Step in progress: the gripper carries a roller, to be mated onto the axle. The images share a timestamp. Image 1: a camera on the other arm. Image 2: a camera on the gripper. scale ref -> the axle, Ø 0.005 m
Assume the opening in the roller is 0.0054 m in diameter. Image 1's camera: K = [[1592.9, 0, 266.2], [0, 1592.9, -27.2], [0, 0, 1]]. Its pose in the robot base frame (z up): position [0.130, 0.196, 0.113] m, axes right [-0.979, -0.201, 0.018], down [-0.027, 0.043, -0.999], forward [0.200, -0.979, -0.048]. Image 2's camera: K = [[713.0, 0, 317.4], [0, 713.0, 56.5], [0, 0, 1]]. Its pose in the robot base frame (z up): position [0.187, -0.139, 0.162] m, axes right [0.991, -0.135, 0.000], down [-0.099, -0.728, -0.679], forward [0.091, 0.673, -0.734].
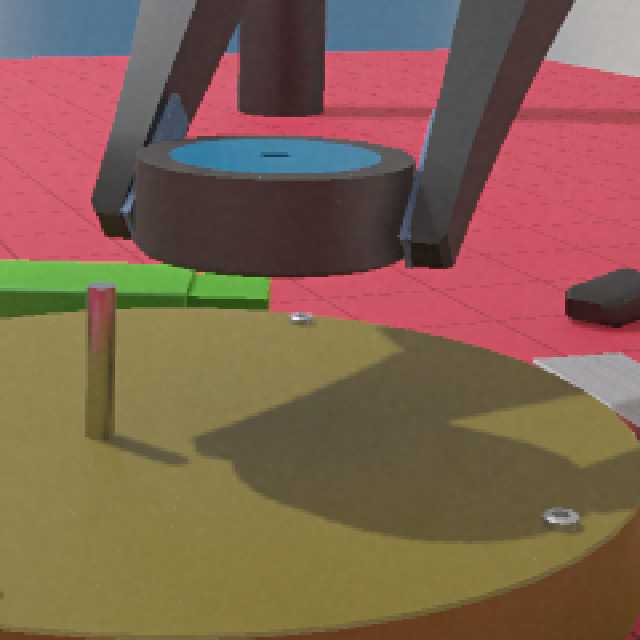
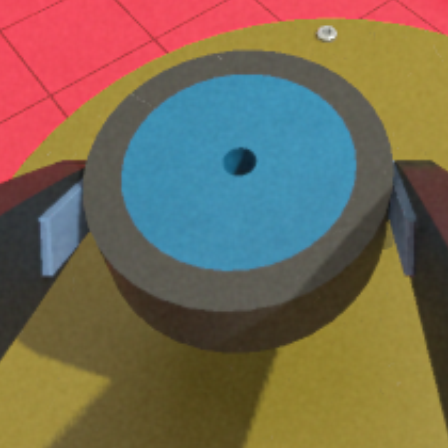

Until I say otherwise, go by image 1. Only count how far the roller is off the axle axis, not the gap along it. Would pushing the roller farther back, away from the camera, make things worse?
Yes
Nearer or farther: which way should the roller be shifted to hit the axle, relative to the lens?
Nearer
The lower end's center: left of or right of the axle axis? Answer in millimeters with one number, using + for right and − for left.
30
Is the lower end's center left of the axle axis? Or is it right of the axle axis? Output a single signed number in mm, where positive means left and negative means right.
-30
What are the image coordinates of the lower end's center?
(273, 245)
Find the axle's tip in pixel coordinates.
(101, 285)
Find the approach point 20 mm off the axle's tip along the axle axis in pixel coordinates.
(103, 169)
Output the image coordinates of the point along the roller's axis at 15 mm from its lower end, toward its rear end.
(275, 160)
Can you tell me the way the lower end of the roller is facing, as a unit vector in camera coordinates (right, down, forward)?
[-0.02, 1.00, 0.05]
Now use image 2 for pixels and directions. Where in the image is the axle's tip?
(392, 172)
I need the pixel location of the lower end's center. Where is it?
(247, 213)
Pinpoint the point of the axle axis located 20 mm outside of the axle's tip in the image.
(401, 107)
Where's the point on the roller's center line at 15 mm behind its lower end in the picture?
(240, 164)
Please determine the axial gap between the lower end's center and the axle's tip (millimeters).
7 mm
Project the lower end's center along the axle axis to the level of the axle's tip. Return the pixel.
(249, 232)
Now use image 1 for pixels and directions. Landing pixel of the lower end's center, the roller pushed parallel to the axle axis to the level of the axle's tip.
(273, 283)
